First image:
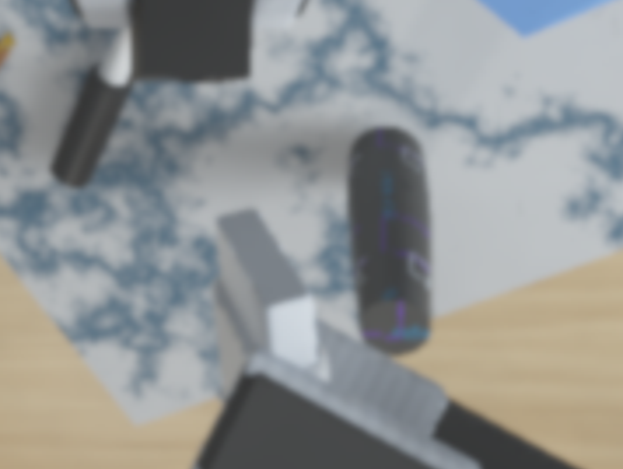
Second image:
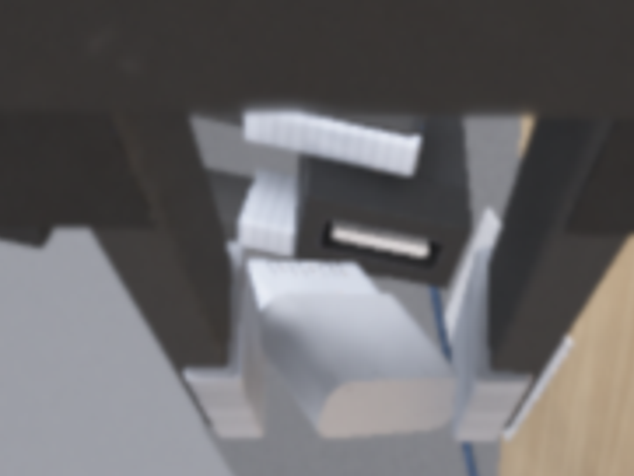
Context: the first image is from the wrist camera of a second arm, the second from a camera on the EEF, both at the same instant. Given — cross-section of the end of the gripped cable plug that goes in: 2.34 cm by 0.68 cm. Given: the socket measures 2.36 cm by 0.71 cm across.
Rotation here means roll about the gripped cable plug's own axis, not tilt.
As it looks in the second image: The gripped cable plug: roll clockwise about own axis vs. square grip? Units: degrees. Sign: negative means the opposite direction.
+21
